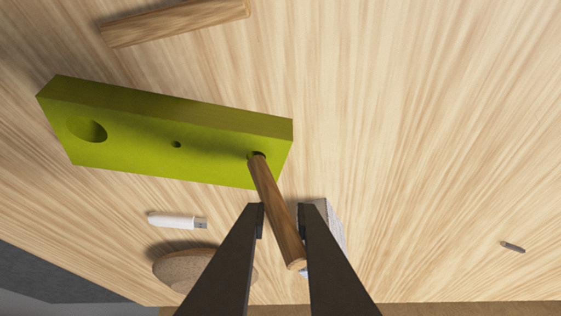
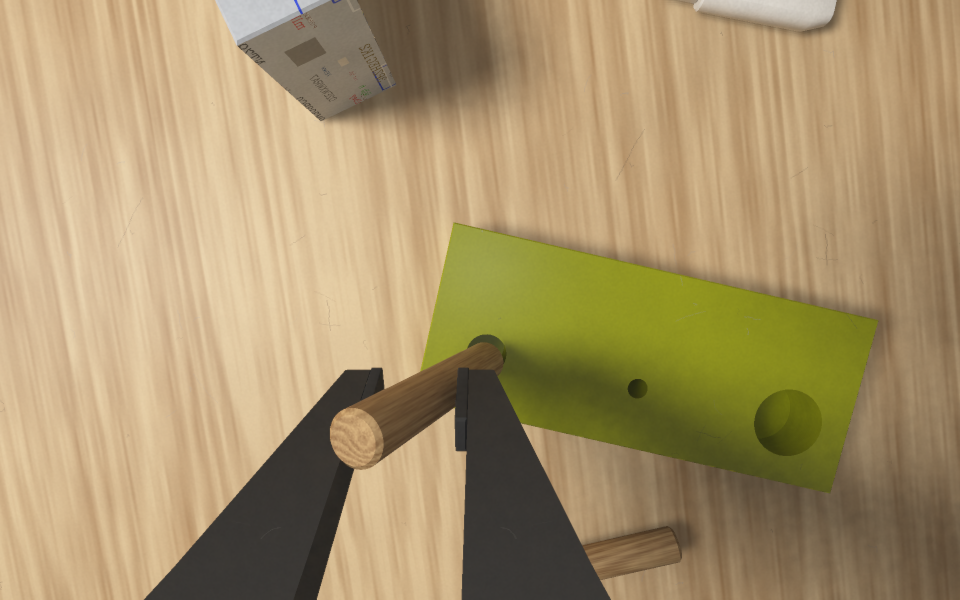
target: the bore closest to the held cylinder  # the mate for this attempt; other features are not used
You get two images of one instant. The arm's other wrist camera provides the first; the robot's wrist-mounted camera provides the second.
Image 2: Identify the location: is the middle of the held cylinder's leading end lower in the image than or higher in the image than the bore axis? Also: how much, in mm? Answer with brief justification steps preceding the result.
Tip at (486, 360), bore at (486, 354)
Gap along the axis ≈ 3.6 mm
Pushed straight in, it lands at (486, 358)
Its miss has a component of 4.2 px down in the image
Scale that way ≈ 3.51 px/mm
Offset = 4.2 / 3.51 = 1.2 mm
Answer: 1.2 mm lower

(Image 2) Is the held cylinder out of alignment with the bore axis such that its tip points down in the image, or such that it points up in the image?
Up

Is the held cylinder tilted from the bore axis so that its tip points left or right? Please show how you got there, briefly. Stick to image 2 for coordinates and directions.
Tip at (486, 360)
50 mm back along its center line: (391, 417)
If it were straight, that would be at (488, 410)
The difference has a component of 98.7 px left
At about 5.46 px/mm, that's 98.7 / 5.46 = 18.1 mm
Its tail end leans asin(18.1 / 50) = 21° that way, so its tip points right
Answer: Right

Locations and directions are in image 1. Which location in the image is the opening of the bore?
(256, 157)

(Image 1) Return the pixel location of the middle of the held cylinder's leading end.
(255, 160)

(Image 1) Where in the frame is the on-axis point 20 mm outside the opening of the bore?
(253, 186)

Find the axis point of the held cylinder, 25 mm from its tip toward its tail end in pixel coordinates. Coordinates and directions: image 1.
(270, 195)

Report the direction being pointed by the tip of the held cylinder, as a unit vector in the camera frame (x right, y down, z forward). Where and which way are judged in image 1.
[-0.35, -0.68, 0.64]

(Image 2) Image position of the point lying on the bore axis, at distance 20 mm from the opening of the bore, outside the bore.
(486, 367)

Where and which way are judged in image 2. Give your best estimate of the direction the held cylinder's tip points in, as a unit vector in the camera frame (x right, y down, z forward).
[0.37, -0.11, 0.92]

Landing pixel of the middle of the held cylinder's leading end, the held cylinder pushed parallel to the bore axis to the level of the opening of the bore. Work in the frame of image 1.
(256, 156)

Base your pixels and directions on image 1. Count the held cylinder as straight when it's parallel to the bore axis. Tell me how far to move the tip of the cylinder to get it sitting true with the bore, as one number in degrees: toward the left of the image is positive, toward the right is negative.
-21°
